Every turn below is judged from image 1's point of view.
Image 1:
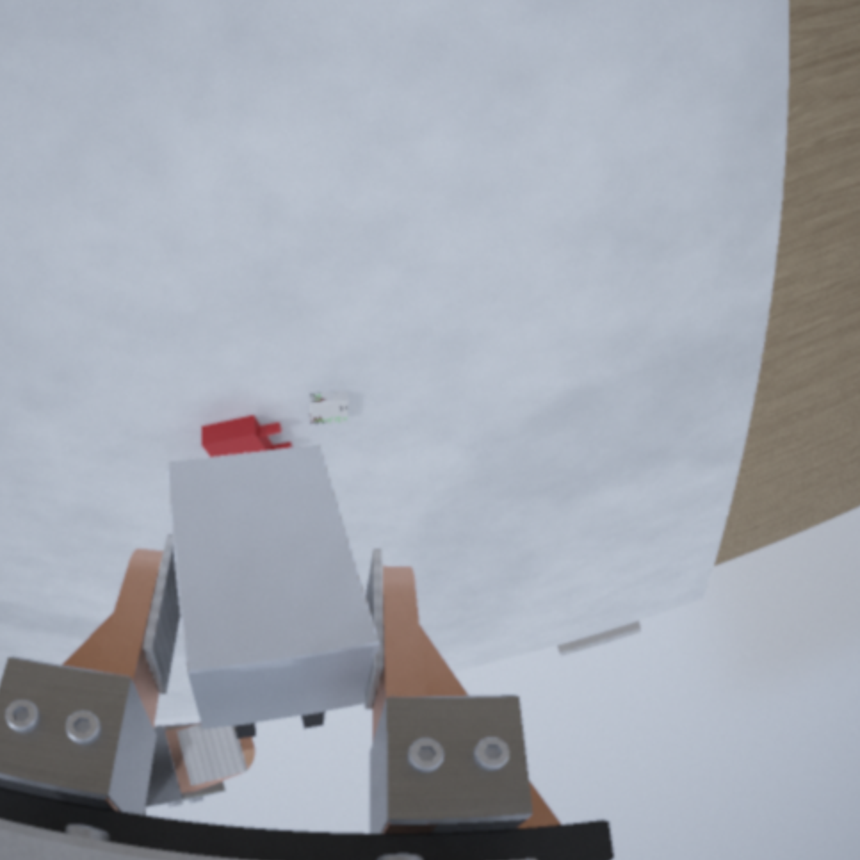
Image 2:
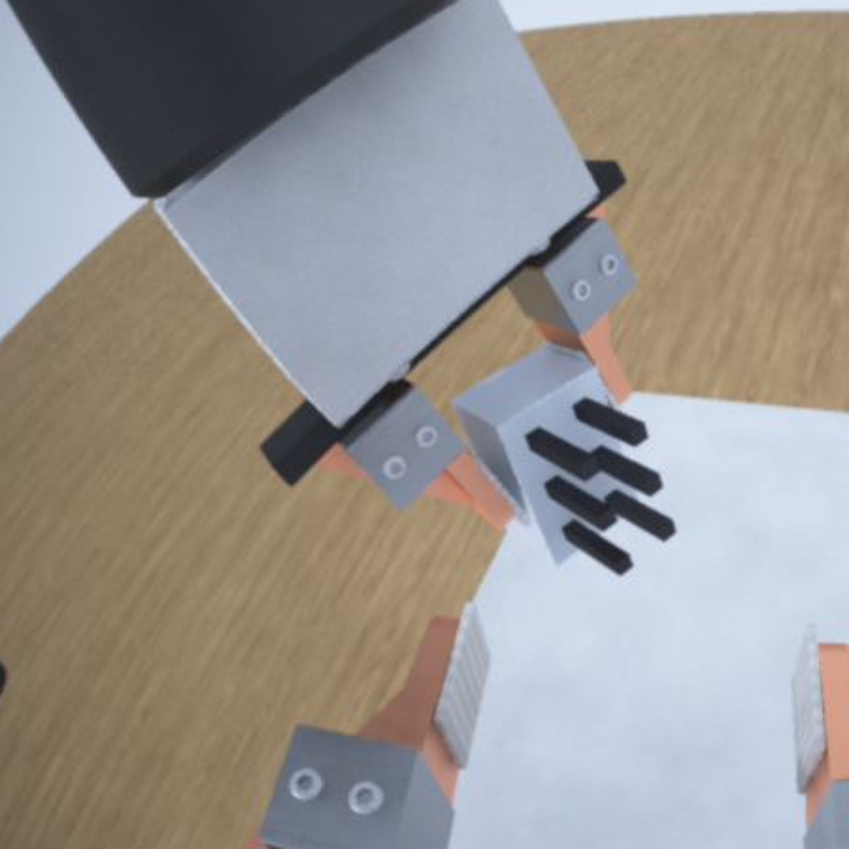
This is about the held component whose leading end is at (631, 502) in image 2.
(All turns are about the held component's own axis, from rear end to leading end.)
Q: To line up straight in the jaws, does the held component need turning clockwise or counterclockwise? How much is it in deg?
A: clockwise, 14°
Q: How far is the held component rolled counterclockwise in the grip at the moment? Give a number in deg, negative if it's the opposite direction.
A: 14
